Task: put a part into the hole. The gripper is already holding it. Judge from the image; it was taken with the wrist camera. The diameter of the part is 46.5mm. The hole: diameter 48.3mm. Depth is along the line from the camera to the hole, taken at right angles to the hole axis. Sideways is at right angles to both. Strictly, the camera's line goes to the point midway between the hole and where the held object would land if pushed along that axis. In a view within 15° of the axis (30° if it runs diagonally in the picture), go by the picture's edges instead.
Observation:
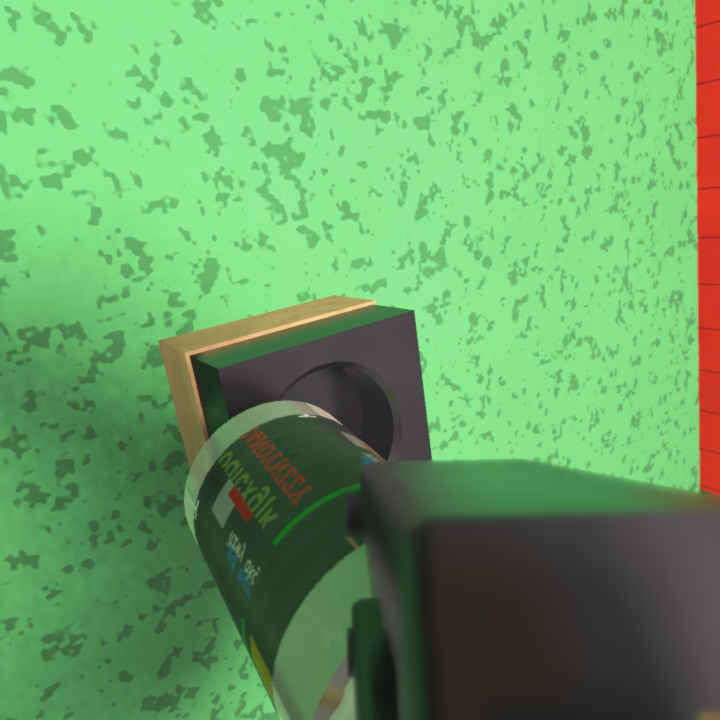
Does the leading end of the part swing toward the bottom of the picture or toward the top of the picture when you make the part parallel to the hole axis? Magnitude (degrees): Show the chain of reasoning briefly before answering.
Leading end at (271, 480)
30 mm back along its center line: (319, 542)
If it were straight, that would be at (330, 523)
The difference has a component of 21.6 px toward the bottom of the picture
At about 4.63 px/mm, that's 21.6 / 4.63 = 4.7 mm
Its back end leans asin(4.7 / 30) = 9° that way, so its leading end points toward the top of the picture
Answer: Down, 9°
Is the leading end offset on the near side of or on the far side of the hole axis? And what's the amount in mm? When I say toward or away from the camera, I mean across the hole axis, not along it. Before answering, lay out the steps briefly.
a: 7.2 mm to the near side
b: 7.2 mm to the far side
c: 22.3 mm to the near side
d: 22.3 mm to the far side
Leading end at (271, 480), hole at (335, 444)
Gap along the axis ≈ 13.8 mm
Pushed straight in, it lands at (249, 464)
Its miss has a component of 62.6 px to the near side
Scale that way ≈ 2.81 px/mm
Offset = 62.6 / 2.81 = 22.3 mm
Answer: c
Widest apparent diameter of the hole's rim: 157 px
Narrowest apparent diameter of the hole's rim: 125 px
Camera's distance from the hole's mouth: 18.6 cm
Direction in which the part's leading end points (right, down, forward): [-0.48, -0.29, 0.82]
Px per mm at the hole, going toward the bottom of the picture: 3.3
